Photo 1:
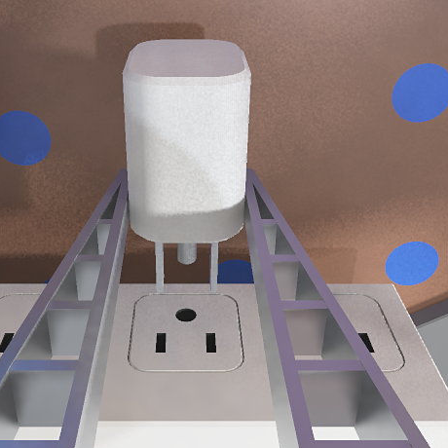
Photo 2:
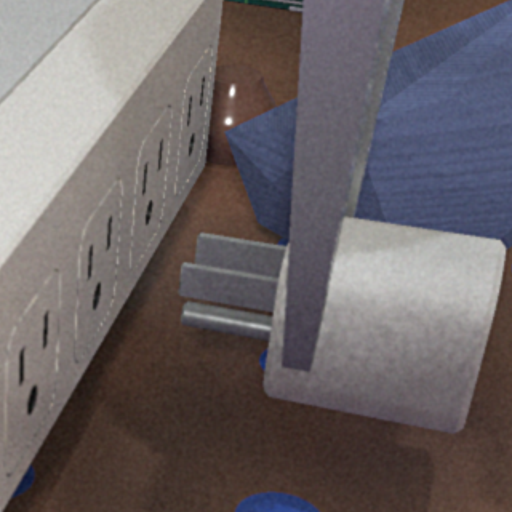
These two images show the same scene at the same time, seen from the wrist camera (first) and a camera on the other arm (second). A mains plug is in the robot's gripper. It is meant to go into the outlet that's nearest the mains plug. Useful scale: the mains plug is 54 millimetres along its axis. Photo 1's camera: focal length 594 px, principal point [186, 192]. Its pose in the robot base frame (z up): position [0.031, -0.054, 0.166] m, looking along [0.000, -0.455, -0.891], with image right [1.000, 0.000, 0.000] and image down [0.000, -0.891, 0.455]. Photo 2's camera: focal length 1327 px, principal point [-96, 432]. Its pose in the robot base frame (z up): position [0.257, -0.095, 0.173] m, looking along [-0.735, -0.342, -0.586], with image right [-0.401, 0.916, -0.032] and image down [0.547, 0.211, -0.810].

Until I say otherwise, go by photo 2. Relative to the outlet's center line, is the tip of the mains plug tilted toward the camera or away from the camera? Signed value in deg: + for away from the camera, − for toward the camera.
0
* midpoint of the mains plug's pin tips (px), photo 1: [186, 273]
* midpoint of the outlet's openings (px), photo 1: [185, 329]
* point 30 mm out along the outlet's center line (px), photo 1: [185, 230]
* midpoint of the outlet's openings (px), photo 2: [98, 270]
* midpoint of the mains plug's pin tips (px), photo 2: [186, 286]
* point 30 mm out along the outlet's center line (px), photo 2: [250, 297]
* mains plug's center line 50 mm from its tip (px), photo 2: [459, 334]
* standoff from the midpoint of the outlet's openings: 17.6 mm
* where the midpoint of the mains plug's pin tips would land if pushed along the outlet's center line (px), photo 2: [98, 271]
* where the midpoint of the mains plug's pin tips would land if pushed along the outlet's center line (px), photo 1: [186, 329]
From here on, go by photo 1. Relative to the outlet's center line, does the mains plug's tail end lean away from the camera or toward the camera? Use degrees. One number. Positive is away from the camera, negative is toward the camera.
0
